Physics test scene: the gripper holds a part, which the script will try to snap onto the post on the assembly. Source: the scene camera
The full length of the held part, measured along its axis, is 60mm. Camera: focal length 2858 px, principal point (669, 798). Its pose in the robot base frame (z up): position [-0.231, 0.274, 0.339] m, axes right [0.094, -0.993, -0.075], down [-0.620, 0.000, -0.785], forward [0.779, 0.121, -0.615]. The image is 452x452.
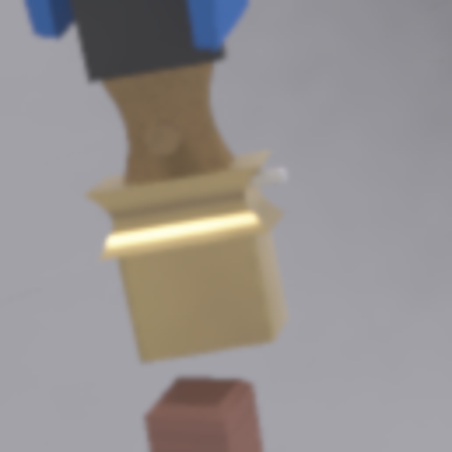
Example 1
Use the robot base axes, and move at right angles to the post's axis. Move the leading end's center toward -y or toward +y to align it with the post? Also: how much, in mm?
+y, 3.4 mm

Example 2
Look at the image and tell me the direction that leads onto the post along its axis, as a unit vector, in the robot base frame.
[-0.09, 0.01, -1.00]

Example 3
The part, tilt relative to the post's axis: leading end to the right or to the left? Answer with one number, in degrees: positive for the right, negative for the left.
3

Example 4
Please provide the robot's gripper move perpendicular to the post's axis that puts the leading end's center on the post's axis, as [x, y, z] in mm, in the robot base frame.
[-2.2, 3.4, 0.2]

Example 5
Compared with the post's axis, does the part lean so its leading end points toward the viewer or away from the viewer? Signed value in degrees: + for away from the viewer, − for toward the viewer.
-14

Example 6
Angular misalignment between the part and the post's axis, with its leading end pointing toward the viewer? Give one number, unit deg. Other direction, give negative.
14

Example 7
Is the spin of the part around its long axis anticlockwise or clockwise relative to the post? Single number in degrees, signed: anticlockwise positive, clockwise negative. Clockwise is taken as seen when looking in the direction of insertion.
15

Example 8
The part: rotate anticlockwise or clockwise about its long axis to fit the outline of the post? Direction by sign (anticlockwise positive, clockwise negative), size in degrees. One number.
-15

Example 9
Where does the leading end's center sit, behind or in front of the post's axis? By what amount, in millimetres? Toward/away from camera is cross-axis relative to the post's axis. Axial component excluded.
Behind, 1.1 mm

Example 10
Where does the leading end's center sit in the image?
(215, 341)

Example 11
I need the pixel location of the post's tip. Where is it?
(197, 391)

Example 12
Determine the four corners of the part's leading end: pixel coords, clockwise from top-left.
(159, 340), (290, 318), (275, 342), (138, 364)

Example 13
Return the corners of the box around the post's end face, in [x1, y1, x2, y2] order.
[154, 376, 240, 406]

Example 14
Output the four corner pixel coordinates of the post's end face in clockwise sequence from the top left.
(178, 376), (240, 378), (217, 406), (154, 404)

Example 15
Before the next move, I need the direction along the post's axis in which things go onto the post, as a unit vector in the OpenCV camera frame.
[0.06, 0.84, 0.54]

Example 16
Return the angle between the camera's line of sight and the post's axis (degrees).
66°

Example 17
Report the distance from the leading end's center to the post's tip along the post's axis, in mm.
7.3 mm

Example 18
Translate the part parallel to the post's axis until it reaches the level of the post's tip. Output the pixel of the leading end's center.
(222, 385)

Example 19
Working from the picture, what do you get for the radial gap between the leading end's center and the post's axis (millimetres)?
4.0 mm
